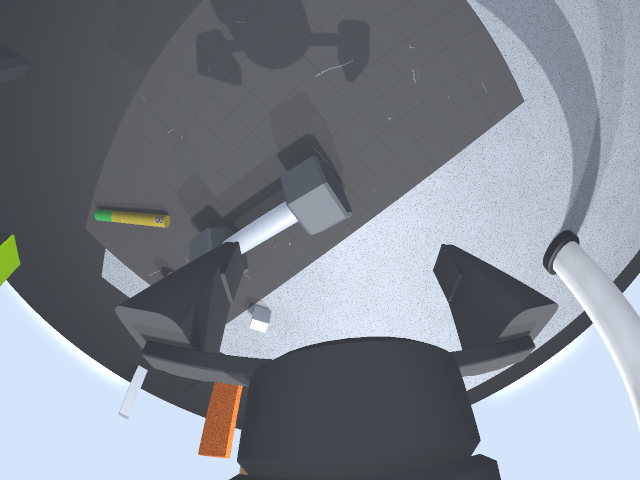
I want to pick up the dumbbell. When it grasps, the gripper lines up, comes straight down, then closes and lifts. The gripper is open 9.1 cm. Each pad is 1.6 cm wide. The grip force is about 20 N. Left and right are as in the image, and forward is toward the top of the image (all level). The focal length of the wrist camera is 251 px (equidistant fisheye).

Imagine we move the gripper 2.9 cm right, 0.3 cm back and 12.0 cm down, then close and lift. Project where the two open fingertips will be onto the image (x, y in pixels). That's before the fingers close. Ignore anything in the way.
[313, 174] and [414, 178]

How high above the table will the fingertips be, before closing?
4.7 cm

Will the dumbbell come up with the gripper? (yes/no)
no

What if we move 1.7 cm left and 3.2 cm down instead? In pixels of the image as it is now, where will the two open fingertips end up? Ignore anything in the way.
[229, 221] and [389, 222]

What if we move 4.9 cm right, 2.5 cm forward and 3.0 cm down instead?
[347, 178] and [496, 190]

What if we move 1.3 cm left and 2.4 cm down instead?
[231, 228] and [400, 230]

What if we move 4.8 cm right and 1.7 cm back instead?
[346, 284] and [498, 278]
